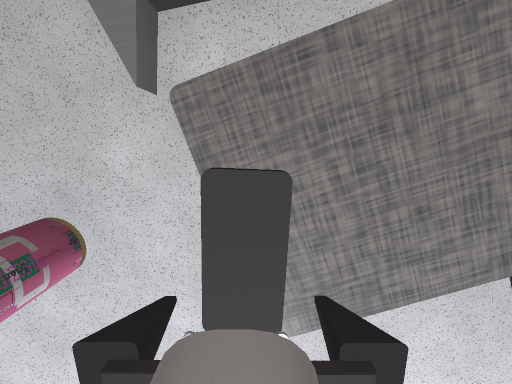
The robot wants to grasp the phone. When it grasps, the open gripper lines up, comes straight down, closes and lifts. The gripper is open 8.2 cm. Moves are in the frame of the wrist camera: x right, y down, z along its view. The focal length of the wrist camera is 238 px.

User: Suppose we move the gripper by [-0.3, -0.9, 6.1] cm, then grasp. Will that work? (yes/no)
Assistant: yes

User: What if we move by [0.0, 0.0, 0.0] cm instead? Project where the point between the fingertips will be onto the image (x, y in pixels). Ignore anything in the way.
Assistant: [245, 299]

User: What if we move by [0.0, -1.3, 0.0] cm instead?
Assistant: [245, 276]

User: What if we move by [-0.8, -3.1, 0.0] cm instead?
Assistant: [232, 245]

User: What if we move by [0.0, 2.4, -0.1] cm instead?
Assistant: [245, 340]

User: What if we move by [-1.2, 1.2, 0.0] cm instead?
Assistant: [224, 319]

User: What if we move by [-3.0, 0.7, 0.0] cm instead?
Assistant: [195, 310]

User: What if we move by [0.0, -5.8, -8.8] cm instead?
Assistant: [227, 218]

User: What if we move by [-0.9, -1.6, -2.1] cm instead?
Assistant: [225, 284]
